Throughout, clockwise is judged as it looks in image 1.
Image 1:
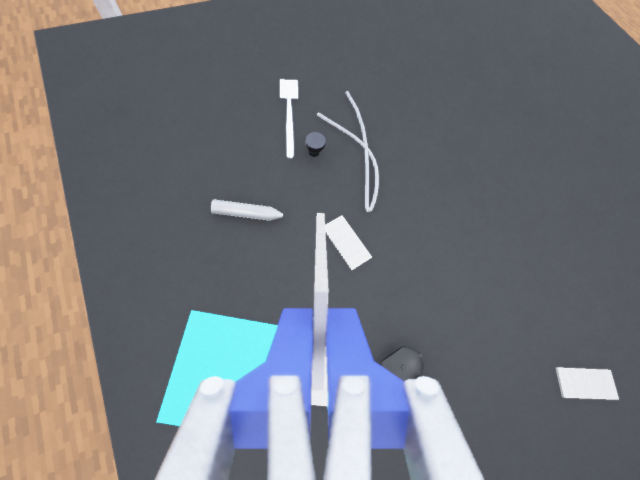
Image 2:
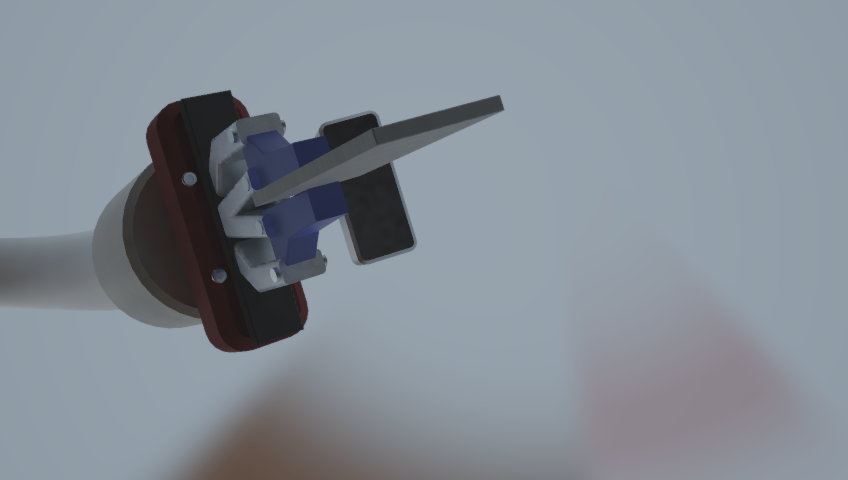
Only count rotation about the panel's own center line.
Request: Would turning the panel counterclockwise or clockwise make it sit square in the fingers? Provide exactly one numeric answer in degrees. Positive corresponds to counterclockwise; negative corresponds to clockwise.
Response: 2
